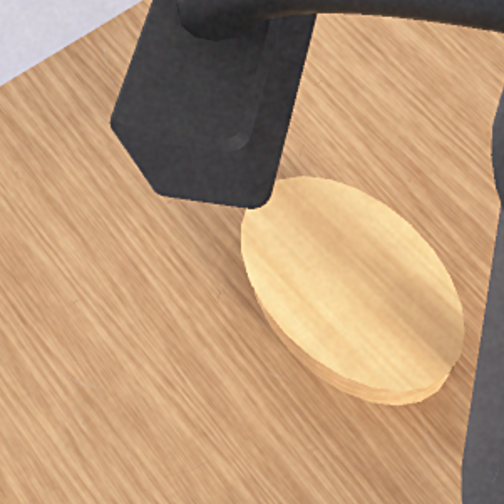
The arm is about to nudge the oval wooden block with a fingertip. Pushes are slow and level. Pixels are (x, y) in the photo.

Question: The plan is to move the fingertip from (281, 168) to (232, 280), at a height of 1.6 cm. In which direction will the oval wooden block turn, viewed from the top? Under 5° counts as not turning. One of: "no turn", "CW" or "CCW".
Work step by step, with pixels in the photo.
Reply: In the photo, it goes mostly down.
The center of mass is at (349, 289).
The push's line passes left of the center of mass.
Pushing down, left of the center of mass, turns it counterclockwise.
Answer: CCW
